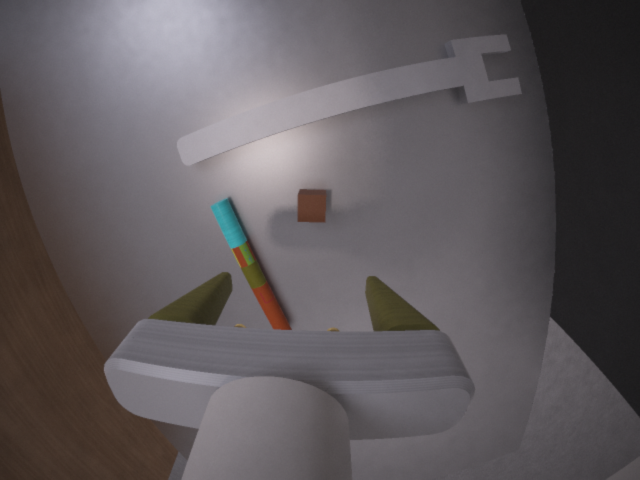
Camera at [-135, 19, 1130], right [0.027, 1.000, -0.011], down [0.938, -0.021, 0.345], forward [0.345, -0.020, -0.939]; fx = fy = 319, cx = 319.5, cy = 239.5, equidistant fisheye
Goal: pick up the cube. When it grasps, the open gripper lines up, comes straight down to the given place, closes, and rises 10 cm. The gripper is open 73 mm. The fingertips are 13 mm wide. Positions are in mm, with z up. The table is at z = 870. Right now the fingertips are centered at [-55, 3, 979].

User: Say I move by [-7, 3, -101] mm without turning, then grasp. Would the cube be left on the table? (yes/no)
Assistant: no
